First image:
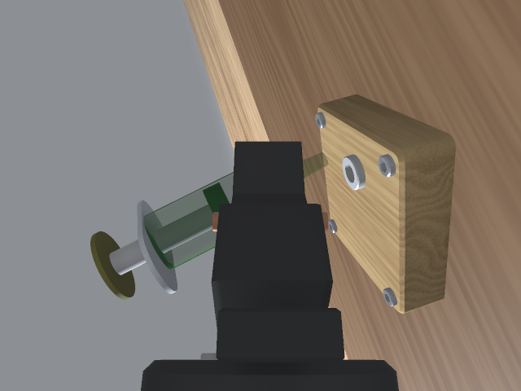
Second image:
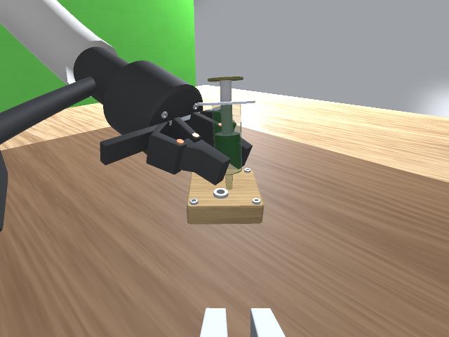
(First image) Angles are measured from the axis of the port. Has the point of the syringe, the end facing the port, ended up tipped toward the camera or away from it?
Toward the camera

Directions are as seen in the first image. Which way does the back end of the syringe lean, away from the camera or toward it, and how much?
Away from the camera, 2 degrees.

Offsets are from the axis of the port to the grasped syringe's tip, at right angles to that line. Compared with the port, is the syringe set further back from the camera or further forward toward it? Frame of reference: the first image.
Further back

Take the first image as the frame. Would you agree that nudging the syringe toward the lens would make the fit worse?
No

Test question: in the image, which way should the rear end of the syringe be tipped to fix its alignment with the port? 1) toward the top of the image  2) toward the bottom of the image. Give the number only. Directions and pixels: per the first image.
1

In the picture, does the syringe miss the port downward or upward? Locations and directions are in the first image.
It misses upward in the picture.

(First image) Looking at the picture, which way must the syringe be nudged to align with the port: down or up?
Down

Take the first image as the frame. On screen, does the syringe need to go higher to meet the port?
No
